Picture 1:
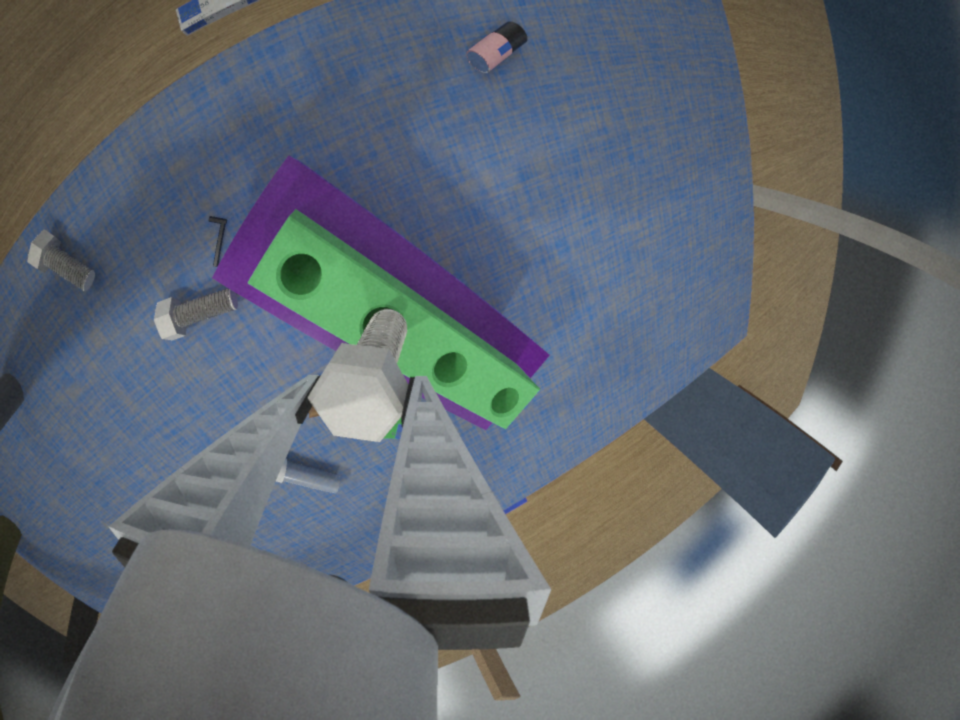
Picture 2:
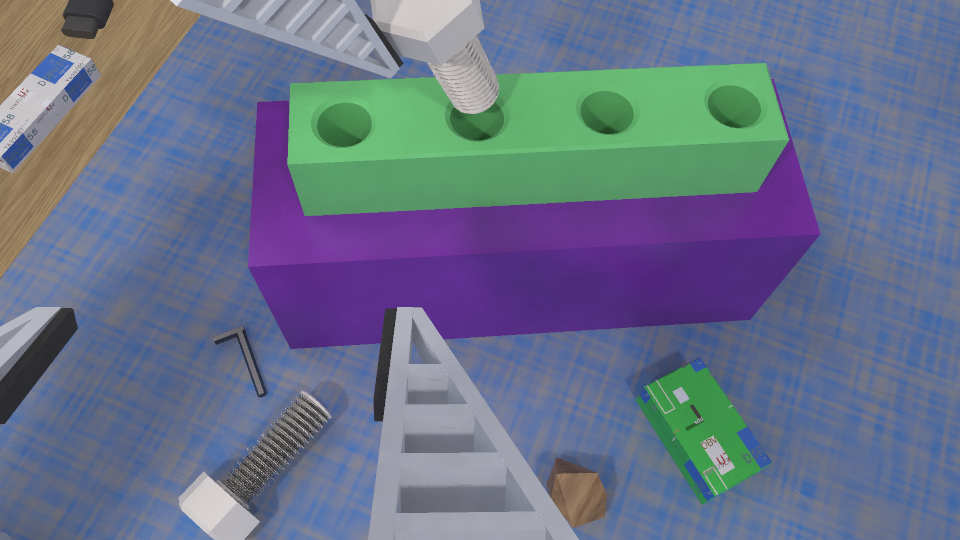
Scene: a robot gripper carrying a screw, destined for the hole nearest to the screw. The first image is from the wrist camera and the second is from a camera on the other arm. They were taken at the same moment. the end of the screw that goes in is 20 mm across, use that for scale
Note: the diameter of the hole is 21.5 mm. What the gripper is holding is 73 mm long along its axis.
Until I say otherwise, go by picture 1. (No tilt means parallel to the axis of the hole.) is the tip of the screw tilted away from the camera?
yes
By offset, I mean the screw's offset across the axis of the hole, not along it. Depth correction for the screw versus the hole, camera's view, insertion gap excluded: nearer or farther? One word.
farther
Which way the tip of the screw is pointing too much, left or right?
It points too much to the right.
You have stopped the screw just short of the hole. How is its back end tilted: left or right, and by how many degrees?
Left, 19°
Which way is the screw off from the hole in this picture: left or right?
right
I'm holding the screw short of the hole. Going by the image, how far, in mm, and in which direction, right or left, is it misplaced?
3.2 mm, right
